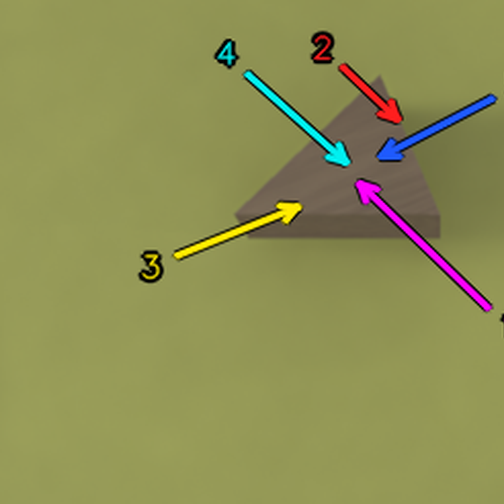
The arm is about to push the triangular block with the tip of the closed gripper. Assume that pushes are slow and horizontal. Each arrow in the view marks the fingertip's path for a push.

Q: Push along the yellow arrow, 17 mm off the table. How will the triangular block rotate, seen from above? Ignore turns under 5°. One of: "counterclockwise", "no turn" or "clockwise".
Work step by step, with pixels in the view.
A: The push goes from (177, 255) to (297, 207).
In the view, it goes mostly right.
The center of mass is at (354, 181).
The push's line passes through the center of mass.
Pushing right, through the center of mass, slides it with almost no turn.
Answer: no turn
